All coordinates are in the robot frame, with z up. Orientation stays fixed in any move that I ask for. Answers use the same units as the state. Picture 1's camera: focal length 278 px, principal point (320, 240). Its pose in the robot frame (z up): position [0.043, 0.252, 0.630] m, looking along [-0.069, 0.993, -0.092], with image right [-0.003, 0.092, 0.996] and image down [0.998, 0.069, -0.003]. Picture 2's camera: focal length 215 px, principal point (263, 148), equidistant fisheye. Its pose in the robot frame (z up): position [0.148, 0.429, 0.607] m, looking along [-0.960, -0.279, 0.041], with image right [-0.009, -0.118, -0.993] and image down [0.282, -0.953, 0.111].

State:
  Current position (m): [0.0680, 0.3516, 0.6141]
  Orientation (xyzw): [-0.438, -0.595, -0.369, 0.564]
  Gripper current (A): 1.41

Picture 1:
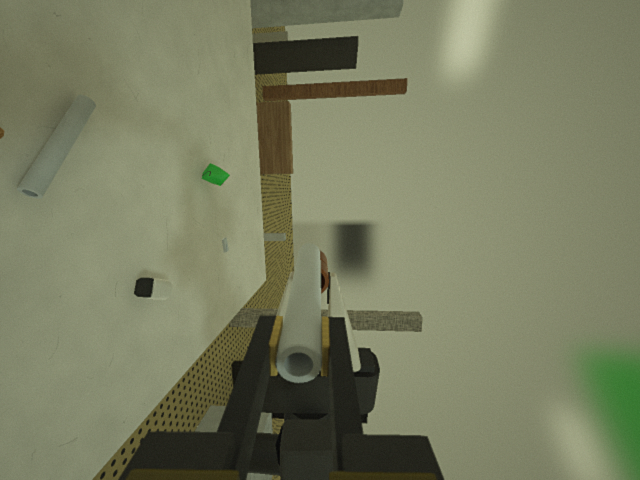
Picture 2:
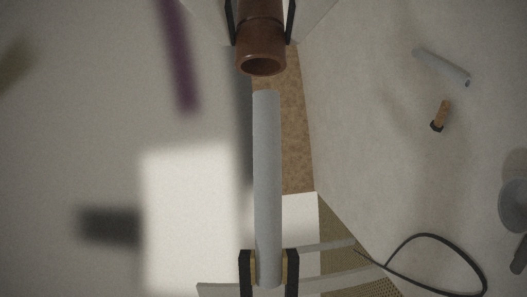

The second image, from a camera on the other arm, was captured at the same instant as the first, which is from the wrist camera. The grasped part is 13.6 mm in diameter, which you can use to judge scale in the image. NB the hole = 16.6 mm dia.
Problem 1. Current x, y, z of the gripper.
[0.0680, 0.3516, 0.6141]
